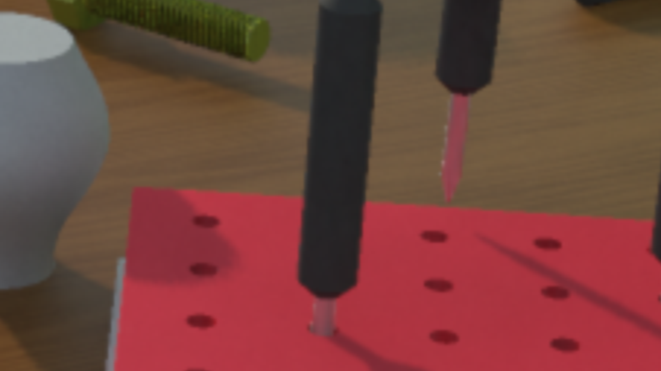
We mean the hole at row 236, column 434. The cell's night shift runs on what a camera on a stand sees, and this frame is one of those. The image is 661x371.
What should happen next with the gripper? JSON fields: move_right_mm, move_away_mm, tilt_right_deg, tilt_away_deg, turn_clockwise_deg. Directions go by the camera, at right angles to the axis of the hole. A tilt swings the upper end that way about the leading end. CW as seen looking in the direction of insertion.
{"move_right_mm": -1.4, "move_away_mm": -6.5, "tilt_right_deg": -1, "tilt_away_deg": 0, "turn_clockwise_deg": 0}

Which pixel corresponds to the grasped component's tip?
[447, 202]

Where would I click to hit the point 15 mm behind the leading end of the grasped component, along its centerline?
[459, 105]

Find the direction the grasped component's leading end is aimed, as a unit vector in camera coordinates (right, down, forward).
[-0.09, 0.89, 0.45]

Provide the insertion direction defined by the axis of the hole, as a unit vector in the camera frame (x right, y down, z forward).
[-0.08, 0.90, 0.44]

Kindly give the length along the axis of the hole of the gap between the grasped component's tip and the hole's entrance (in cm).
0.25

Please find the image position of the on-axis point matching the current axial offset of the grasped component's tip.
[435, 220]

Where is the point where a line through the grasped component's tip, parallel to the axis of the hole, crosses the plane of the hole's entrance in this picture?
[446, 218]
